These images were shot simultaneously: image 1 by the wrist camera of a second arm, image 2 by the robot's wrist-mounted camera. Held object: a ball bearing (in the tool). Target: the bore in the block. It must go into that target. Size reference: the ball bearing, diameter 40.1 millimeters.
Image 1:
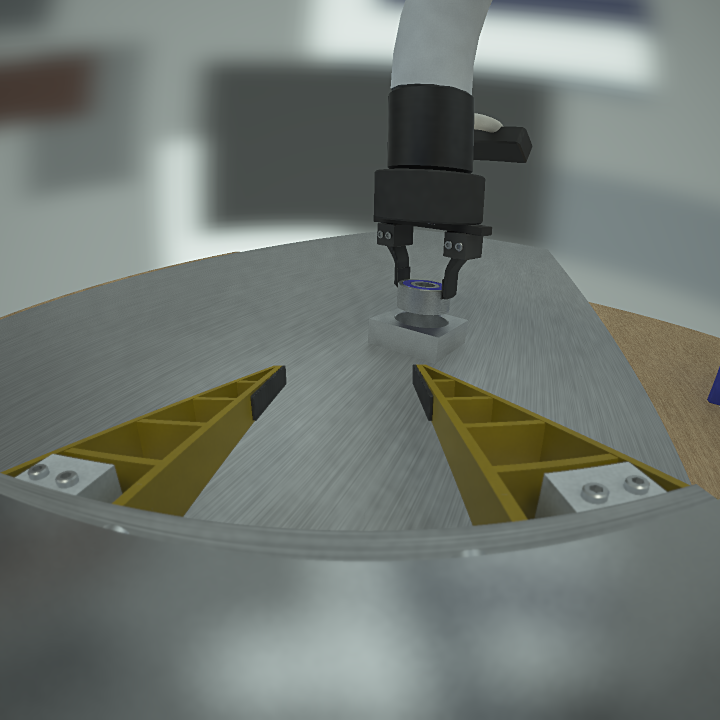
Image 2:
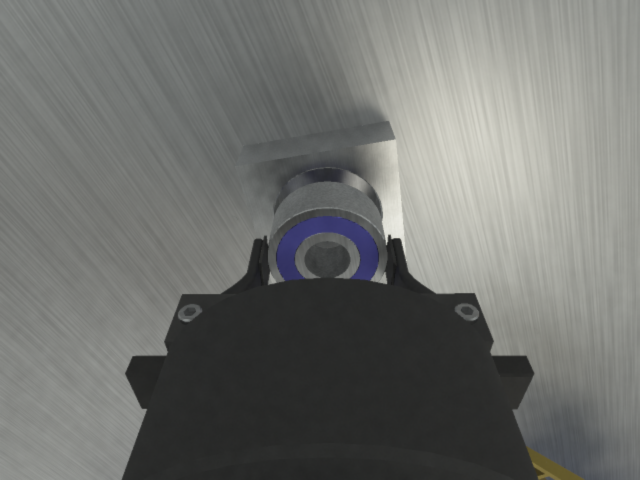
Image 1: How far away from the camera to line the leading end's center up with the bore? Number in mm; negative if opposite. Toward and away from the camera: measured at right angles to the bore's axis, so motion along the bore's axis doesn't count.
0.0

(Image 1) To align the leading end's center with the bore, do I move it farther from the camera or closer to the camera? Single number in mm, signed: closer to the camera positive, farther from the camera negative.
0.0
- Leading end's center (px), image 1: (422, 307)
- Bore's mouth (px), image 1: (421, 318)
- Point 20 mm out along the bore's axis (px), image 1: (424, 293)
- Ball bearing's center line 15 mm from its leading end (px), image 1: (424, 288)
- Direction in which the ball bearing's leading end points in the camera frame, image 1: [-0.04, 0.91, 0.41]
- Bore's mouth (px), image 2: (327, 218)
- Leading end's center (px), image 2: (327, 231)
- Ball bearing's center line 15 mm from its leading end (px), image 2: (327, 255)
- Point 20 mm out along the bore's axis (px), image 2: (327, 248)
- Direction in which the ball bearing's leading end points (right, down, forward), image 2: [0.01, -0.56, 0.83]
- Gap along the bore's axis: 9.2 mm
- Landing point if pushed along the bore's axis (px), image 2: (327, 218)
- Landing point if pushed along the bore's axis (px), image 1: (421, 318)
